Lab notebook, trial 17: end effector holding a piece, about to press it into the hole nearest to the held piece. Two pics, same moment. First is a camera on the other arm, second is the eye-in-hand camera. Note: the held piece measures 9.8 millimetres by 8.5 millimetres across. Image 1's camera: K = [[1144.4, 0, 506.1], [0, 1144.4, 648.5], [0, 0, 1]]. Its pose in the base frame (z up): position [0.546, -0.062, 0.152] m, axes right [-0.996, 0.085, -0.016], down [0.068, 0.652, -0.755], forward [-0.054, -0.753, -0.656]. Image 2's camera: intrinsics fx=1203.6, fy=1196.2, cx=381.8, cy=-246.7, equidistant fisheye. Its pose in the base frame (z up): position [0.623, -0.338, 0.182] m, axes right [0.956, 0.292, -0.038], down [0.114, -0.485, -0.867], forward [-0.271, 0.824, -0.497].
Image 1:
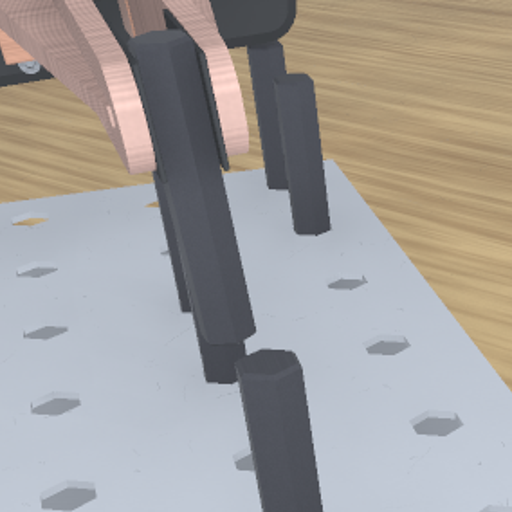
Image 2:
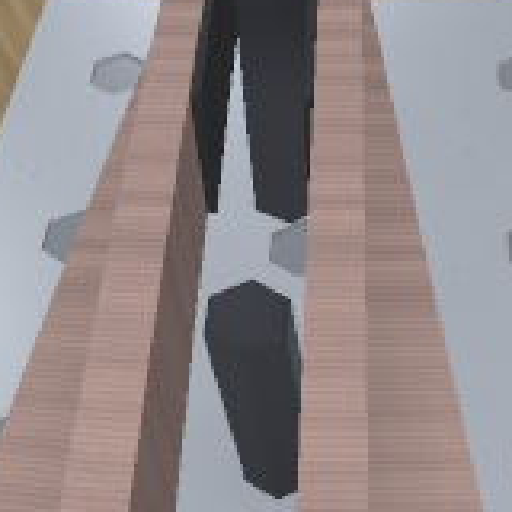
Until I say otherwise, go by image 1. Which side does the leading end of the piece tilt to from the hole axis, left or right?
right
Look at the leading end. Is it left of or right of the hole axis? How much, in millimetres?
1 mm left
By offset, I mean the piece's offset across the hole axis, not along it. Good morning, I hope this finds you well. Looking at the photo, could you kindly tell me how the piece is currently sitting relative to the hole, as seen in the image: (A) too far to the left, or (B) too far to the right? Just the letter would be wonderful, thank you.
A
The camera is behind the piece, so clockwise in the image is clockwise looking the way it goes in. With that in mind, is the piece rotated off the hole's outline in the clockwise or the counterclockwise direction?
It's rotated off in the counterclockwise direction.
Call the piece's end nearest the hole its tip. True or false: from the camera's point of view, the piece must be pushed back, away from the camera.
False
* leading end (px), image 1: [229, 335]
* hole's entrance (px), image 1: [259, 457]
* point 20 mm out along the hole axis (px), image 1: [241, 355]
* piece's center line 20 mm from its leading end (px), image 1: [202, 220]
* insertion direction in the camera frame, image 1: [0.02, 0.75, 0.66]
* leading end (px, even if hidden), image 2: [289, 196]
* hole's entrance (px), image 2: [302, 247]
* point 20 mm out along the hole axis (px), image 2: [289, 157]
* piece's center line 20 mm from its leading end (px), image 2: [281, 87]
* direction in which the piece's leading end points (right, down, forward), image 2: [-0.01, 0.87, 0.50]
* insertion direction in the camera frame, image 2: [0.04, 0.87, 0.50]
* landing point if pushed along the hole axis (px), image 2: [303, 287]
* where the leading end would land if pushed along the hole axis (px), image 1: [248, 439]
